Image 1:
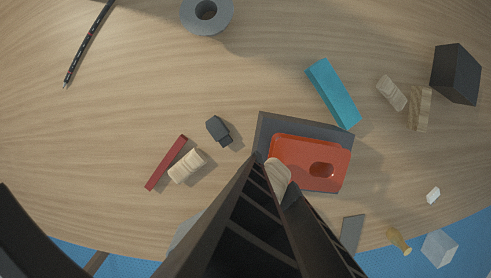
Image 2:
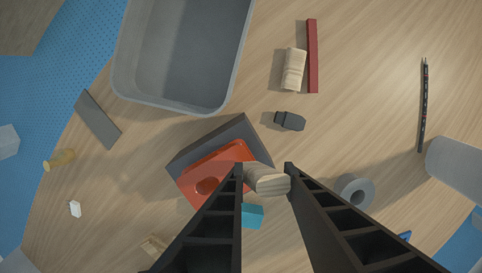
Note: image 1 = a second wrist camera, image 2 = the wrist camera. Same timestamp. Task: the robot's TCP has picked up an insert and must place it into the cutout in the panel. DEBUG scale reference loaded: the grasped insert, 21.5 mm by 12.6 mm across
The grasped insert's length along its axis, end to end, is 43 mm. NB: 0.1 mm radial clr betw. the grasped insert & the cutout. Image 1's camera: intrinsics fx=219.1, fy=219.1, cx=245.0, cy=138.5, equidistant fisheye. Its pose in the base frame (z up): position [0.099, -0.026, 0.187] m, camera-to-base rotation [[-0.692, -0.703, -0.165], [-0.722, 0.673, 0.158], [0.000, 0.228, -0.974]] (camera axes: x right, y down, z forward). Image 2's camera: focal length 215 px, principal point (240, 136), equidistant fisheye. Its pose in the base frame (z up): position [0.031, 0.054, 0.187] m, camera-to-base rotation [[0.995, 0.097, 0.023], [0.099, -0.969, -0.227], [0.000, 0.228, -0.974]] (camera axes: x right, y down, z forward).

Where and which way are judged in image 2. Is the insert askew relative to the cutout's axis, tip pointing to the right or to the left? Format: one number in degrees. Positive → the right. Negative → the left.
-14
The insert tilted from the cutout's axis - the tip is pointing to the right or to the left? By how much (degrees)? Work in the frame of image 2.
14° left
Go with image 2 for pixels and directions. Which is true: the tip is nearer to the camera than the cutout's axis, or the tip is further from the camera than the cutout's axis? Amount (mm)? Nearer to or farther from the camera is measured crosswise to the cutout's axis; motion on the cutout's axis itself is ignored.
25.4 mm nearer
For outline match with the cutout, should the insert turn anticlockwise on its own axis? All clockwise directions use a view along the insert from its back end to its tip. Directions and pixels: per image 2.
yes
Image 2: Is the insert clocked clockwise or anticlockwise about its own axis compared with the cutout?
clockwise
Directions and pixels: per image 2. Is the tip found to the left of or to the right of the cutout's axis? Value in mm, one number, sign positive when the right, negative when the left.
29.9
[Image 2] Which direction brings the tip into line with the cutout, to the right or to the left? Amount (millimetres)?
29.9 mm left
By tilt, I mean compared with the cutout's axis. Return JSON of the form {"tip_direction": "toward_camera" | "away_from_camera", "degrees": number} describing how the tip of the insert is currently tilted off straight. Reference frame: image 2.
{"tip_direction": "away_from_camera", "degrees": 13}
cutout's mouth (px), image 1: (322, 170)
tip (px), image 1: (278, 170)
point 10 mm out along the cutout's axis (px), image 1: (326, 175)
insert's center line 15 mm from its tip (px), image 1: (273, 177)
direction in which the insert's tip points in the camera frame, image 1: [0.32, -0.17, 0.93]
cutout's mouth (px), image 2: (207, 186)
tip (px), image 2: (249, 170)
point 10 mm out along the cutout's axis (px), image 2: (205, 192)
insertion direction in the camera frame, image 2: [0.00, -0.23, 0.97]
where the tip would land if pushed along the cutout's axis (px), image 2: (248, 163)
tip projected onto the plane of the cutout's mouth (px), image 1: (275, 163)
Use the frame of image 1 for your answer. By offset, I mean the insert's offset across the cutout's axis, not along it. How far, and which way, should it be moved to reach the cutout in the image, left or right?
38.8 mm right
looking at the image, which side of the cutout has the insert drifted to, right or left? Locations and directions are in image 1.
left
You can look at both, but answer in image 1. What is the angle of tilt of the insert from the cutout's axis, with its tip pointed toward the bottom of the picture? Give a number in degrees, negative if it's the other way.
3
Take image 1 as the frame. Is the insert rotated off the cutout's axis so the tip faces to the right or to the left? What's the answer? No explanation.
right
